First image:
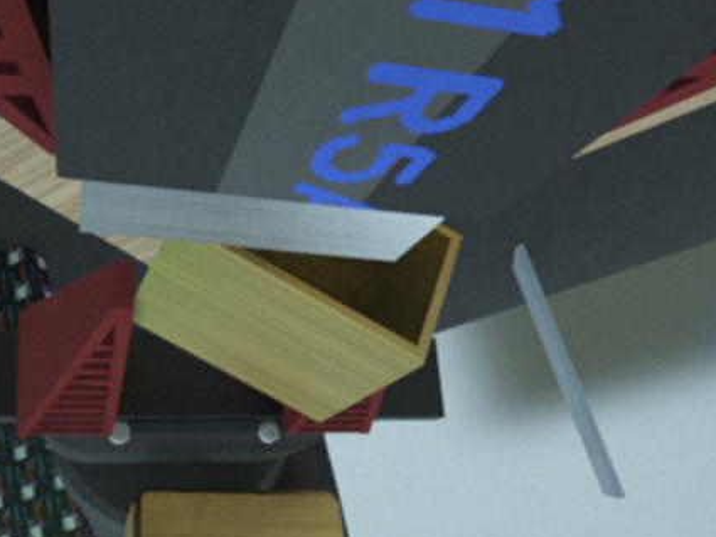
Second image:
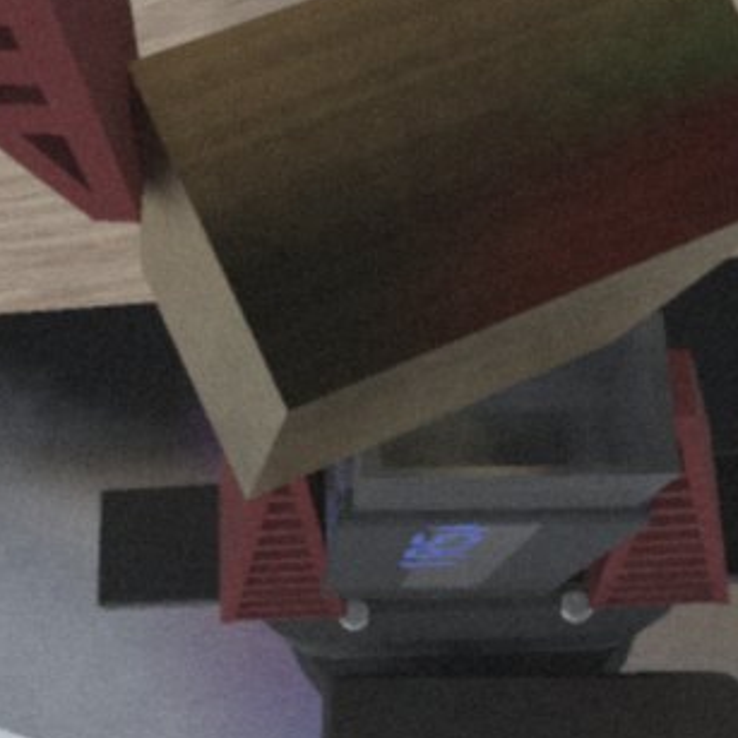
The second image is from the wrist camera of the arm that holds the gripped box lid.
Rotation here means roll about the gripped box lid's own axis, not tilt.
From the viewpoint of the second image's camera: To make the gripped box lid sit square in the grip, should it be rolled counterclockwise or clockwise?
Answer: Clockwise
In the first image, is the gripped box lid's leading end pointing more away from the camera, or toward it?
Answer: Toward
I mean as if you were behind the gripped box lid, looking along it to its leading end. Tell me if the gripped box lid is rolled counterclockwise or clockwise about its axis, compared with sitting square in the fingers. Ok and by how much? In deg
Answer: Counterclockwise, 27°
